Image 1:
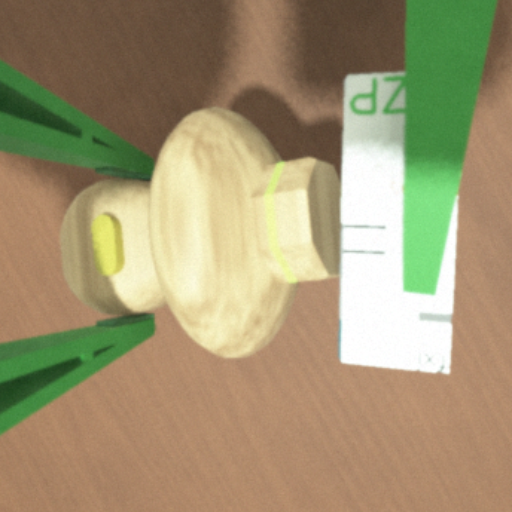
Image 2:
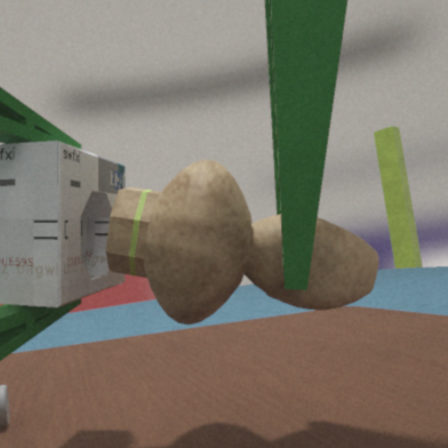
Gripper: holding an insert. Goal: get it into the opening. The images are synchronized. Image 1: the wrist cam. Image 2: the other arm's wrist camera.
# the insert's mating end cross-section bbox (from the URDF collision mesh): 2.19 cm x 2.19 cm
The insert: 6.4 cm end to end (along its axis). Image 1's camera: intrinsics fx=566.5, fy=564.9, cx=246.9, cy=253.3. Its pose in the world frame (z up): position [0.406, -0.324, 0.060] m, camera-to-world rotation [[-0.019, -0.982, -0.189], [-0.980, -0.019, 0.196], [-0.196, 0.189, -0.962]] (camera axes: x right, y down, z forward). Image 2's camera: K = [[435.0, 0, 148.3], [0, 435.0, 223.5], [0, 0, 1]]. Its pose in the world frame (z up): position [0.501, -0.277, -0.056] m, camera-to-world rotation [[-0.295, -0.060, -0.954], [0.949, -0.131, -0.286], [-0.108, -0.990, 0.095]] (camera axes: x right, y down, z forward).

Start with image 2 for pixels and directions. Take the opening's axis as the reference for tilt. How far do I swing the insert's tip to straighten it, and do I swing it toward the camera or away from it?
10°, away from the camera
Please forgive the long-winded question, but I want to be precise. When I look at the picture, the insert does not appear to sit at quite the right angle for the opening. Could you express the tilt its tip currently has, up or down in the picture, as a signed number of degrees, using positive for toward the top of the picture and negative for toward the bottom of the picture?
+9°
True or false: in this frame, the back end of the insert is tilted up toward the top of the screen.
False
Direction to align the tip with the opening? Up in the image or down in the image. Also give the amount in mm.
Down, 2 mm
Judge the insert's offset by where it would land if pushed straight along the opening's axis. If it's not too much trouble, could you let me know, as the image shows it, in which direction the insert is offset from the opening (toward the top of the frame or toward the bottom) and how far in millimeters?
Toward the top of the frame, 2 mm
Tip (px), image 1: (330, 218)
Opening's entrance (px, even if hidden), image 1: (360, 218)
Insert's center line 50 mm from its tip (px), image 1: (122, 247)
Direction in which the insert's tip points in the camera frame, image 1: [0.87, -0.10, -0.48]
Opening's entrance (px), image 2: (99, 234)
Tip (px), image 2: (117, 227)
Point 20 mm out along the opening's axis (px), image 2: (171, 235)
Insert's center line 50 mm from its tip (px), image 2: (309, 259)
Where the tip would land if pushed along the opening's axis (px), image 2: (99, 227)
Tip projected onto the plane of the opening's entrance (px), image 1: (359, 218)
